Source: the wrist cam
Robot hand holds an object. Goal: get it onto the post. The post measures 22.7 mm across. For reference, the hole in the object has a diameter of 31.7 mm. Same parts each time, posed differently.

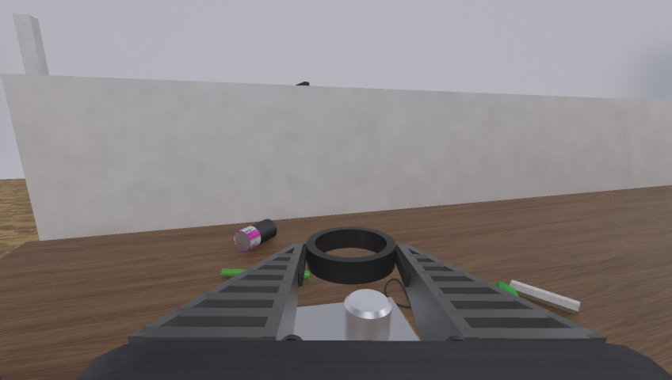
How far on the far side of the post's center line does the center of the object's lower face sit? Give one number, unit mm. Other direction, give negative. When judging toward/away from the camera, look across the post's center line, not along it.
-4

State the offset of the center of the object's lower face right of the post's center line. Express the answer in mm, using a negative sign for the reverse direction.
-9

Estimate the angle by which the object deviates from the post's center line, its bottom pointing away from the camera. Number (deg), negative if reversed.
-1.0
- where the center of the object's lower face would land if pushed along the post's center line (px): (349, 304)

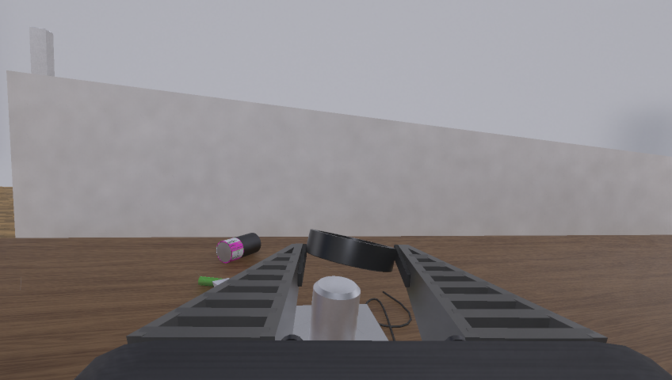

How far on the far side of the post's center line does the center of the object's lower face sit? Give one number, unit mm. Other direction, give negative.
-8

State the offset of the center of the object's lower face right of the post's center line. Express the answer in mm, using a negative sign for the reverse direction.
4

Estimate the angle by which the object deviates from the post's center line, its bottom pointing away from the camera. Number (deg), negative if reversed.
-14.8
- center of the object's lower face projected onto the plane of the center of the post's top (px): (344, 293)

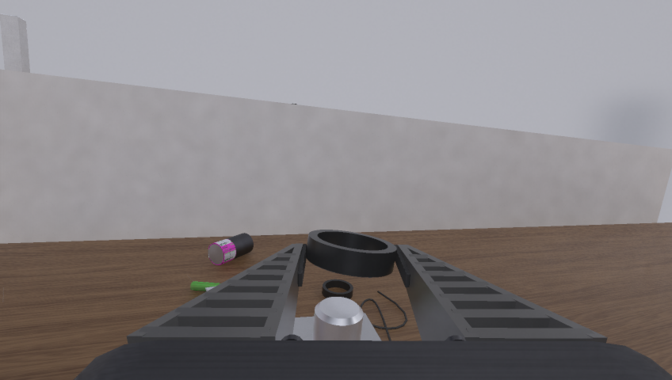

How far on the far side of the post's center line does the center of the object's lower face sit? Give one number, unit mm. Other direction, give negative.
-1

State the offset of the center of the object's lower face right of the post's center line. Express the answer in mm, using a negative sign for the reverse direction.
2

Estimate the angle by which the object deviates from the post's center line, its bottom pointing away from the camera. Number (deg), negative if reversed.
-6.7
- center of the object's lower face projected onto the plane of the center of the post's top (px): (344, 309)

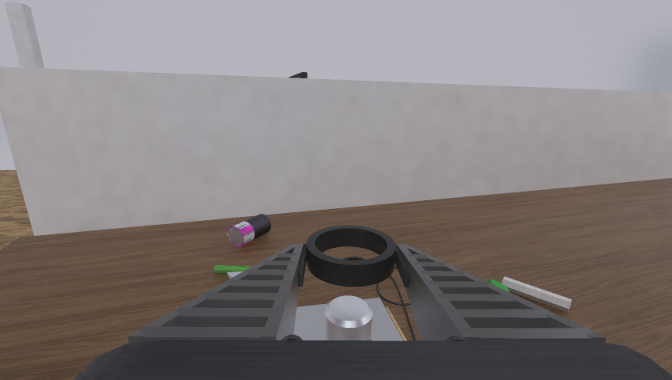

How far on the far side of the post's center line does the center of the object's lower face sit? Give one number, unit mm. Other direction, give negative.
0

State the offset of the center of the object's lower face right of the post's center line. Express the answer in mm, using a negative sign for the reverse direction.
0

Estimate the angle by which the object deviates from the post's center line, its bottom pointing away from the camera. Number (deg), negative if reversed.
0.0
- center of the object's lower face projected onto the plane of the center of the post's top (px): (348, 307)

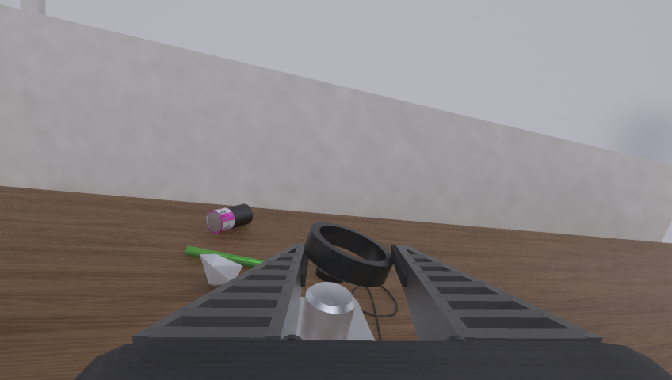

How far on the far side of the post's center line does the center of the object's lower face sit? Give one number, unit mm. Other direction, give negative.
5

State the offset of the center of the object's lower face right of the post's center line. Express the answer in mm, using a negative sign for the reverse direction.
3

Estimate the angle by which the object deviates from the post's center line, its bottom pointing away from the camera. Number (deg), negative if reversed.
-3.8
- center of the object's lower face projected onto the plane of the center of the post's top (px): (338, 289)

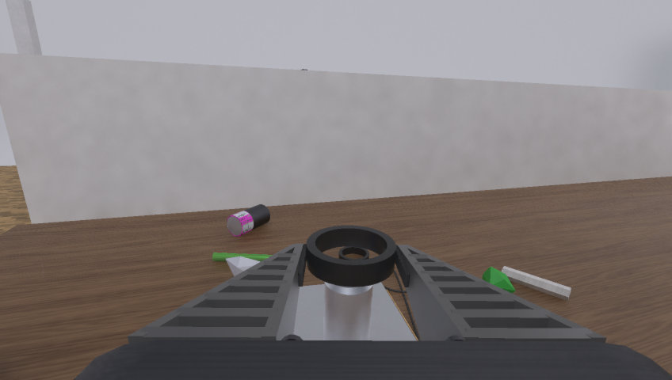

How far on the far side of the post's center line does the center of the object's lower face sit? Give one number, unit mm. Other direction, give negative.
-3

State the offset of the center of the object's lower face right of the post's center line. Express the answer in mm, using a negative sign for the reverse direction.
0

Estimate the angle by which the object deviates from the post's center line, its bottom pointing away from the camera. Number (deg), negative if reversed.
0.1
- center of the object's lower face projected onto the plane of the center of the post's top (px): (349, 279)

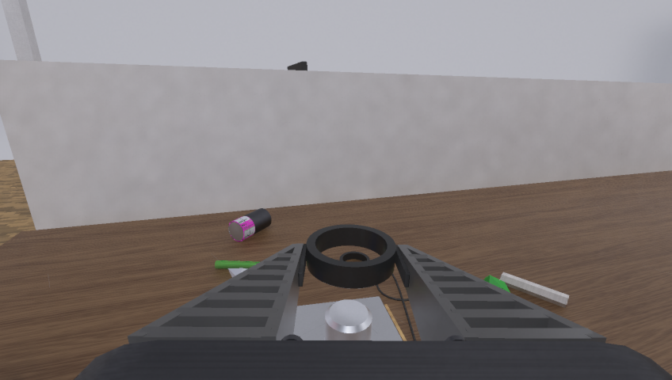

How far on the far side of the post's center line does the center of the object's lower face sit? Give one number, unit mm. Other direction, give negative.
0

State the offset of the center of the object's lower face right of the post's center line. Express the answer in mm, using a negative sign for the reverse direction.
0

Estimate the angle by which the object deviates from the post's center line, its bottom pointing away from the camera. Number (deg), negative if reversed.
0.0
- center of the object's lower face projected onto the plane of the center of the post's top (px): (348, 312)
